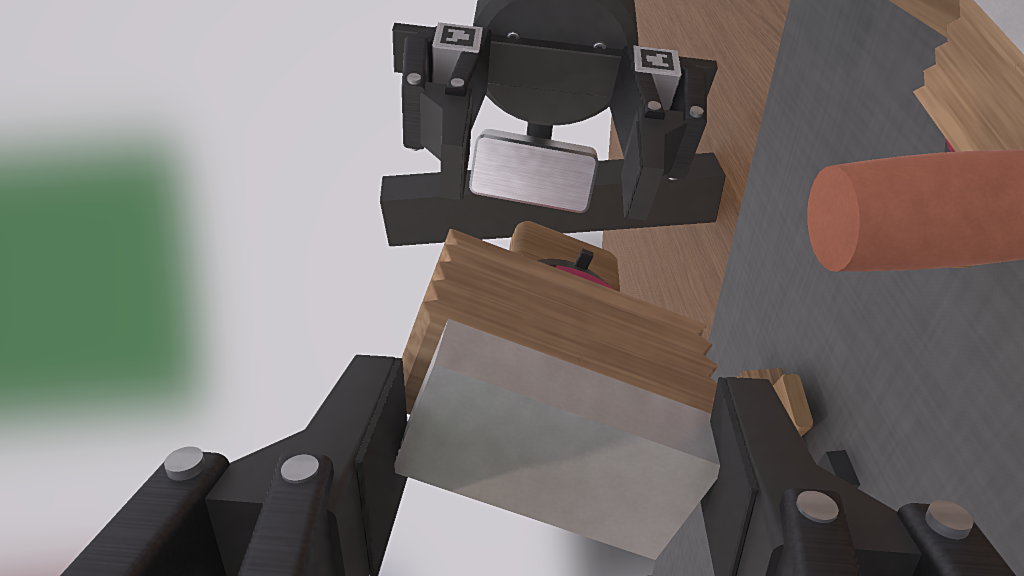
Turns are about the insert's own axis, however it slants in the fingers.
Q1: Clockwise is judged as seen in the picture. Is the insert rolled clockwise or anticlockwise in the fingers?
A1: clockwise
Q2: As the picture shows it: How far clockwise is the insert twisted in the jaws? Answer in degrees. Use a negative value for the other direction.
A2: 20
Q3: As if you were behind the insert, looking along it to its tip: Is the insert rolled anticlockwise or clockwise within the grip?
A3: clockwise
